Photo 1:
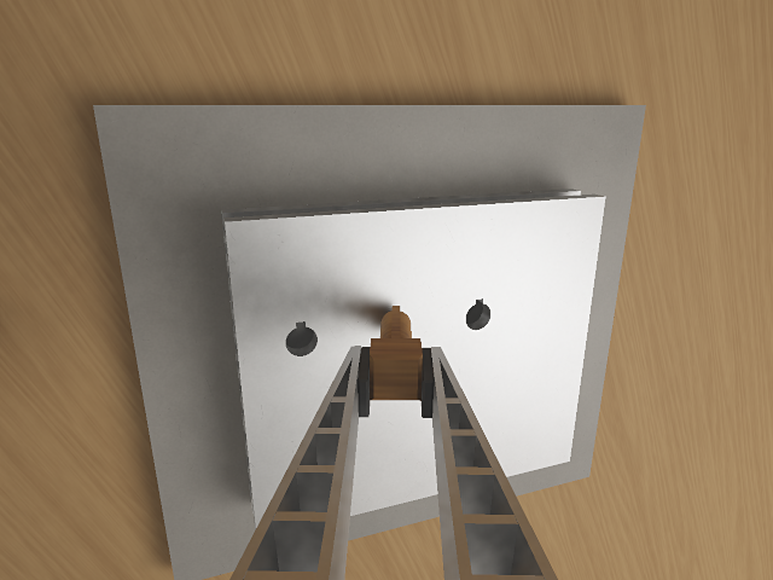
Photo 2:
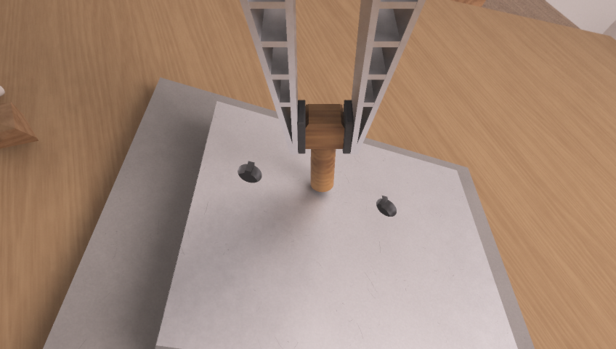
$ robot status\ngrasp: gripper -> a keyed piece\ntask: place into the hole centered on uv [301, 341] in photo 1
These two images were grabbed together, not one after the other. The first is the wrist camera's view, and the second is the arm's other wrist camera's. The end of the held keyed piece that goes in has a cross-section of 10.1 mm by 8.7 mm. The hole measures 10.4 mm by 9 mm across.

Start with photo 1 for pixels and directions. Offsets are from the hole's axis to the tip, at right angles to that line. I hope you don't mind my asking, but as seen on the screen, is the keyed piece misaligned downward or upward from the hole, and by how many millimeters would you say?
Upward, 2.2 mm
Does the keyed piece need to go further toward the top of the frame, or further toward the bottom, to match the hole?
Further toward the bottom
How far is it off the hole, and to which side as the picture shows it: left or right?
27.4 mm to the right
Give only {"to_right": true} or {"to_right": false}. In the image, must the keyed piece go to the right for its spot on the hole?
{"to_right": false}
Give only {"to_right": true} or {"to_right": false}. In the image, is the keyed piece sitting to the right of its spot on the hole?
{"to_right": true}
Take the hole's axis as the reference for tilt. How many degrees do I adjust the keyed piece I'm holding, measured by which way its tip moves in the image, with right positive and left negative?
-20°
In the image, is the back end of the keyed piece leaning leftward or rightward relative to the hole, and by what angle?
Leftward, 20°
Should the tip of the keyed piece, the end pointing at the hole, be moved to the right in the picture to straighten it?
No
